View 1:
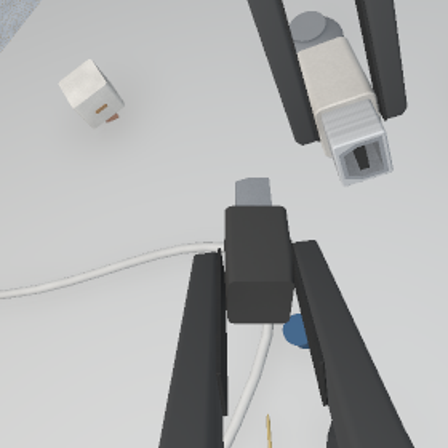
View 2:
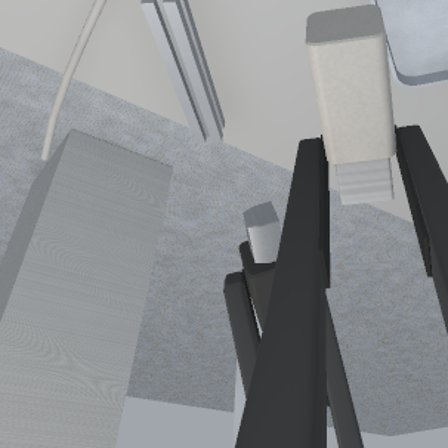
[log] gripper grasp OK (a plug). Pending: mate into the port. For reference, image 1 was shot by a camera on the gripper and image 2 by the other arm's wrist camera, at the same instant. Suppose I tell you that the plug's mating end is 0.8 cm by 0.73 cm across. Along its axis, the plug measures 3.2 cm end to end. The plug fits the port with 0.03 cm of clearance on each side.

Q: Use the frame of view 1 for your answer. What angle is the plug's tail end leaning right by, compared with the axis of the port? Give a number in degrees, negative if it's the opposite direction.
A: -3

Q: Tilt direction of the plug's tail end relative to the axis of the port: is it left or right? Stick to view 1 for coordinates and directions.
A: Left

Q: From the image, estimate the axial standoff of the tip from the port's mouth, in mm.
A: 2.2 mm

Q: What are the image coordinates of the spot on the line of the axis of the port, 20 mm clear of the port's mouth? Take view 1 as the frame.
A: (389, 222)

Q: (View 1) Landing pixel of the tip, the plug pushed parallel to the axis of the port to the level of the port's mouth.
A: (250, 184)

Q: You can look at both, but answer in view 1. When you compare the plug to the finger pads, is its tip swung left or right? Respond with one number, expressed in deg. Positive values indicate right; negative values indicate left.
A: 2

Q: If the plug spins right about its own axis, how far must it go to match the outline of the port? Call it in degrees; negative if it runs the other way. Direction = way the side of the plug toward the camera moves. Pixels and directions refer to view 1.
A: -20

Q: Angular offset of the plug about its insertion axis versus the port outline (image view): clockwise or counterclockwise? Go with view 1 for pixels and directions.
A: clockwise

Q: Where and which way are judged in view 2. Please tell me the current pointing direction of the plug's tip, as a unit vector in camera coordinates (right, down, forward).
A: [-0.09, -0.85, -0.51]

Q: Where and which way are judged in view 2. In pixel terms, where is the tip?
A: (260, 214)

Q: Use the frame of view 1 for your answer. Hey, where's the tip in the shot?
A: (251, 190)

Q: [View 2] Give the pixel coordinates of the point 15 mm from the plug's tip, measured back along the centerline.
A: (269, 260)

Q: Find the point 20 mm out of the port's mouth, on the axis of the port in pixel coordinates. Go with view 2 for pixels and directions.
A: (374, 245)

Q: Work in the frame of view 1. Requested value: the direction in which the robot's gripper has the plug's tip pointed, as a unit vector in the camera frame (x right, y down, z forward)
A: [0.01, -0.68, 0.73]

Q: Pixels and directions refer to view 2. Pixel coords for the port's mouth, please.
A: (366, 185)

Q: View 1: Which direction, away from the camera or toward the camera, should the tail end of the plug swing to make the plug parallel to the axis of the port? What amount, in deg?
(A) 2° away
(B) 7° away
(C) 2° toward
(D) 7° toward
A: A

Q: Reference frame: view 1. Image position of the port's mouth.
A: (363, 160)

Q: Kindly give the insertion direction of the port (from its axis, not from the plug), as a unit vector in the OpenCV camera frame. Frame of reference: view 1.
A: [-0.06, -0.69, 0.72]

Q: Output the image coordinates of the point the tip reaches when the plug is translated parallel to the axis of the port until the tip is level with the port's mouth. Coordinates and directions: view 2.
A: (258, 207)

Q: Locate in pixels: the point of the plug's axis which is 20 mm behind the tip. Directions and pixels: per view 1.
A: (256, 254)

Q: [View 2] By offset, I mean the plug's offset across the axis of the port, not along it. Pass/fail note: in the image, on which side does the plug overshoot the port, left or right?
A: Left

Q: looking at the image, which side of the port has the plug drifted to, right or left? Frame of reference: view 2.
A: left
